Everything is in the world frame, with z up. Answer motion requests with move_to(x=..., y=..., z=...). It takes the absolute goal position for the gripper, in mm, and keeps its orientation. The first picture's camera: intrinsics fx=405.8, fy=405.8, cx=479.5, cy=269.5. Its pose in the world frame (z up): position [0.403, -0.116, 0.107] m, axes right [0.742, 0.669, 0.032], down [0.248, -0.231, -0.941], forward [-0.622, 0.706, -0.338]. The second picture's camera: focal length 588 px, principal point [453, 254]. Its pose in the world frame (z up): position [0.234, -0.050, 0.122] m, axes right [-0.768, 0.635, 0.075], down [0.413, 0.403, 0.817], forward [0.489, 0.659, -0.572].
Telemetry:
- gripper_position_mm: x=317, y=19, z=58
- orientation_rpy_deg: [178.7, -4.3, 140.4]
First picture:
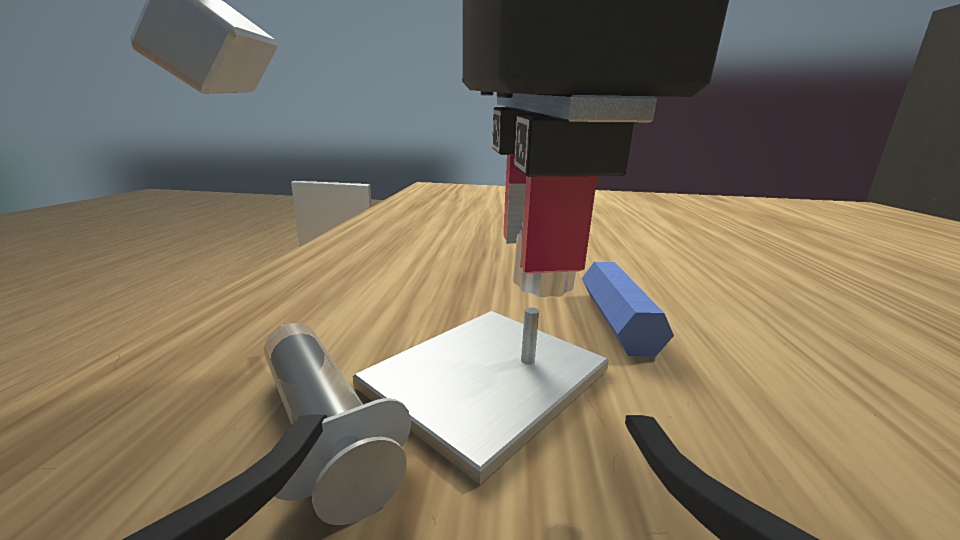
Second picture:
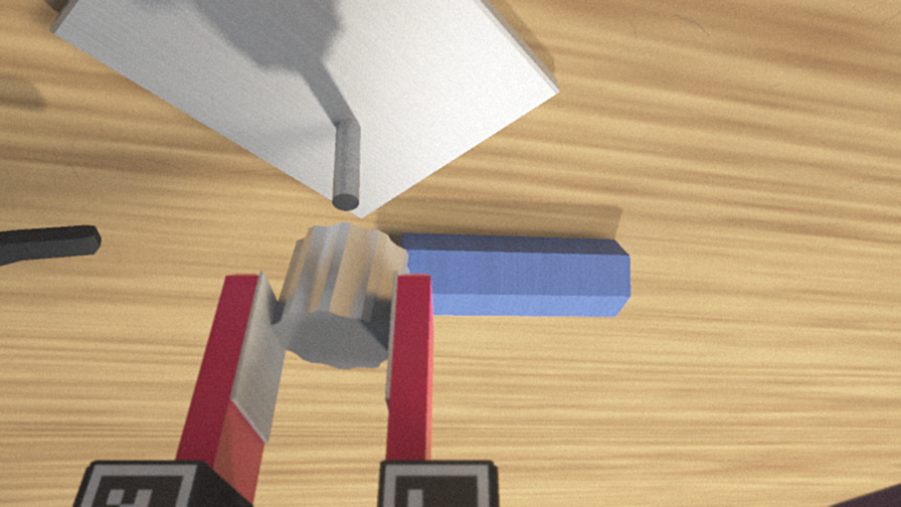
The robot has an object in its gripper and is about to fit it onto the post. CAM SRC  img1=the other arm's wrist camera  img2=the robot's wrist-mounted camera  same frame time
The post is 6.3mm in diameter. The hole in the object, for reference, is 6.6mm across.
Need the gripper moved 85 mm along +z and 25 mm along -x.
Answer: move_to(x=292, y=19, z=143)

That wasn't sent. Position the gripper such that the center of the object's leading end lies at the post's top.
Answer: move_to(x=315, y=15, z=45)
